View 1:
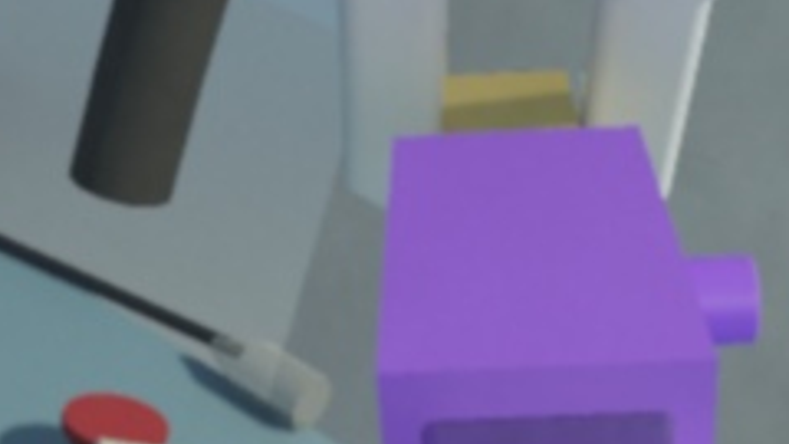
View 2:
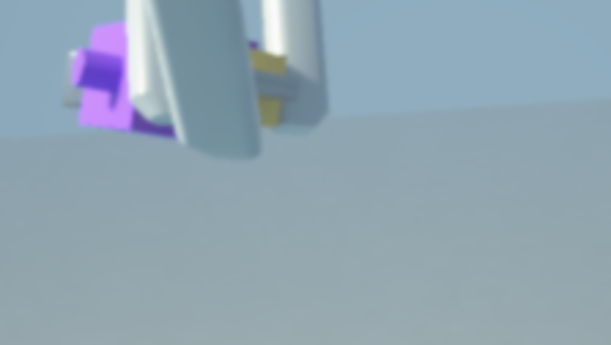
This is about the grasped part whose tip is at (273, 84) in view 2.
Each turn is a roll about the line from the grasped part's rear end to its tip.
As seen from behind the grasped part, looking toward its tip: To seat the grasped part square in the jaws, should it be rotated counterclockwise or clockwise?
clockwise
